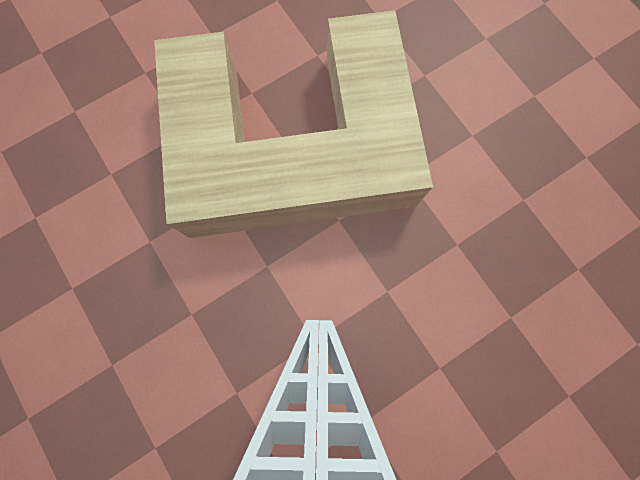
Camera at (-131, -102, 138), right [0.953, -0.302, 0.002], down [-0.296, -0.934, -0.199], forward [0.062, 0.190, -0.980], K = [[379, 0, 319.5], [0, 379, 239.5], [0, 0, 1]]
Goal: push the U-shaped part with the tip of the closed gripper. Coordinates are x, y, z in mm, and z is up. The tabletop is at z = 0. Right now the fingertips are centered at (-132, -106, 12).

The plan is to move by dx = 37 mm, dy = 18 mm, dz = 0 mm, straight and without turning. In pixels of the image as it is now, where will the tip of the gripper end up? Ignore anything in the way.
(408, 243)

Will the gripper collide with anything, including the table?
No
